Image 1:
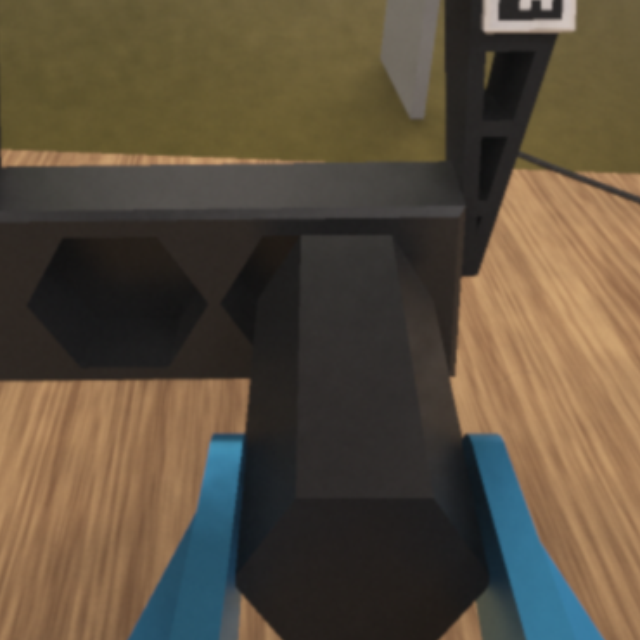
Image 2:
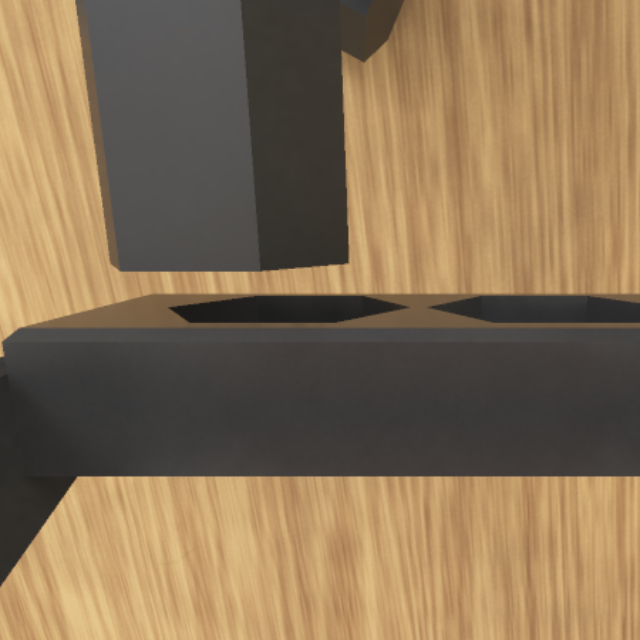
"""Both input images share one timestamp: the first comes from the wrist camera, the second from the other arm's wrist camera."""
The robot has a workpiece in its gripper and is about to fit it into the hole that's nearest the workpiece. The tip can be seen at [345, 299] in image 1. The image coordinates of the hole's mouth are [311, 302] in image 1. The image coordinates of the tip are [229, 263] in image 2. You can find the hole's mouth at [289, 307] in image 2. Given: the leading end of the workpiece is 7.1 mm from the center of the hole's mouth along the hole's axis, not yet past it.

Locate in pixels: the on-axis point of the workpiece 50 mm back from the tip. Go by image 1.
[359, 533]
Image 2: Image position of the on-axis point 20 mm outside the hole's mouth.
[280, 171]
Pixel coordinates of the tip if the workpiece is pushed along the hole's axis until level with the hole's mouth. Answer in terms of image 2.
[233, 312]
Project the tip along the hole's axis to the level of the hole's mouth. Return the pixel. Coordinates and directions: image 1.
[344, 277]
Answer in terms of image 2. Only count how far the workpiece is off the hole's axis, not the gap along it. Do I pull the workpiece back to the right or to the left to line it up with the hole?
right
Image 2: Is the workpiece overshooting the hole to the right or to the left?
left
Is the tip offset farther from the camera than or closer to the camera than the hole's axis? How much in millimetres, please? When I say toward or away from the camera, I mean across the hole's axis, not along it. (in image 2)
Closer, 4.2 mm
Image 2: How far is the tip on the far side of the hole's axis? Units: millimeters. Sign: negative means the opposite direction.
-4.2
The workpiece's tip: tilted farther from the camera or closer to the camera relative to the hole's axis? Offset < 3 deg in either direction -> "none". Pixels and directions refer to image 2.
none
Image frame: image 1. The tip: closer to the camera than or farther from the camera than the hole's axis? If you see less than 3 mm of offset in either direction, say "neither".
Closer
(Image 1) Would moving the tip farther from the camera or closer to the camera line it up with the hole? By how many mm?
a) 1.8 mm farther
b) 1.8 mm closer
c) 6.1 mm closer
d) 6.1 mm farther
d
